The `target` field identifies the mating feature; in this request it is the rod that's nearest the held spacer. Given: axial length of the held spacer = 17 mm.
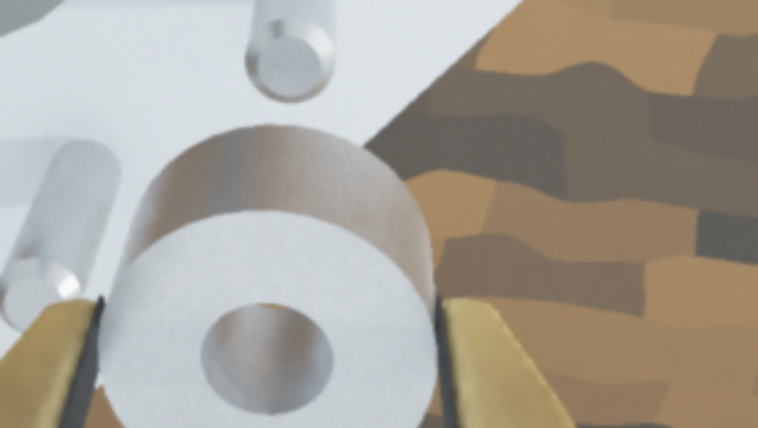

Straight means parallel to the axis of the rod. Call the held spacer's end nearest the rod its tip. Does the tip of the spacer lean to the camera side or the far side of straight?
It leans to the camera side, by 5°.
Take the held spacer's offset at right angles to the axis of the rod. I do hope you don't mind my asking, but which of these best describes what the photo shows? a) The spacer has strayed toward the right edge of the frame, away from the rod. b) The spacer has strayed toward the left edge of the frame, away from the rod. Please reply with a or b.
a
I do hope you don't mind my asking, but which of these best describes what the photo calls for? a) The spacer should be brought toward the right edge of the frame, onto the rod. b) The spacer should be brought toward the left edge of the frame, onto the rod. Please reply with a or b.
b
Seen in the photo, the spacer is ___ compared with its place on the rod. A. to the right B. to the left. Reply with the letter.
A
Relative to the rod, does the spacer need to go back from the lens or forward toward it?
Forward toward the lens, 5.9 mm.
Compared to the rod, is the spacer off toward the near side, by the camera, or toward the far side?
Toward the far side, 5.9 mm.
